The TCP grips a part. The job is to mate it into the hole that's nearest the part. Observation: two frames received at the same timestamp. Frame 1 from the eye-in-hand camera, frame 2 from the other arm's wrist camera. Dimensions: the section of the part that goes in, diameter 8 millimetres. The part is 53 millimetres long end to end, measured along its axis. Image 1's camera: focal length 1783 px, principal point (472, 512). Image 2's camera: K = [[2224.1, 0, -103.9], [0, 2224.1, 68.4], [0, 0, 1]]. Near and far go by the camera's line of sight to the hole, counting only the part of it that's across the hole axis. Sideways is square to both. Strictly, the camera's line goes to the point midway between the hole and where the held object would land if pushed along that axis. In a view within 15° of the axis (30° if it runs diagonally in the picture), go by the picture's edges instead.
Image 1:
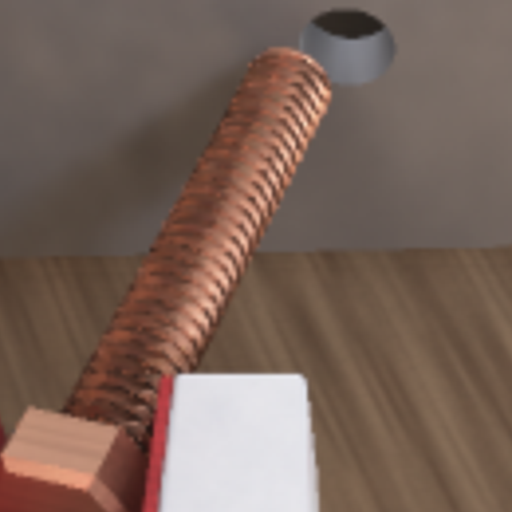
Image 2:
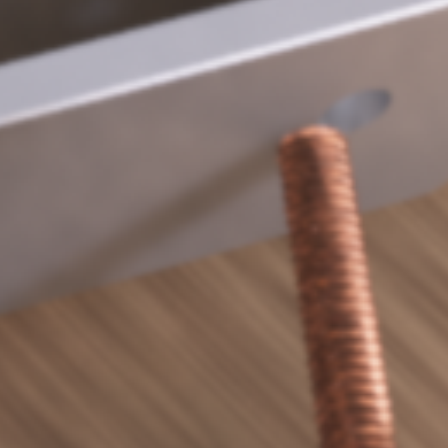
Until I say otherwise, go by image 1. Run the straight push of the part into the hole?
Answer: No. Swing the part's rear end 15.7° right, pivoting on its tip. Move the part 5 mm right and 3 mm to the near side. Then guide it straight in.
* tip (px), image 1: (292, 80)
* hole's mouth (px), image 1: (347, 47)
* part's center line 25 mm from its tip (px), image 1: (194, 267)
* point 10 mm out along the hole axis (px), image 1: (342, 124)
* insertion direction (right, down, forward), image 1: [0.00, -0.82, 0.58]
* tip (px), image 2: (311, 144)
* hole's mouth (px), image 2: (354, 111)
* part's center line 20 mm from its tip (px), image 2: (335, 302)
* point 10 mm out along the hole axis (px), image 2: (391, 187)
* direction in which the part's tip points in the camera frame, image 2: [-0.02, -0.82, 0.57]
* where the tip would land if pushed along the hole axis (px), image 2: (307, 136)
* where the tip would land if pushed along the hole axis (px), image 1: (293, 71)
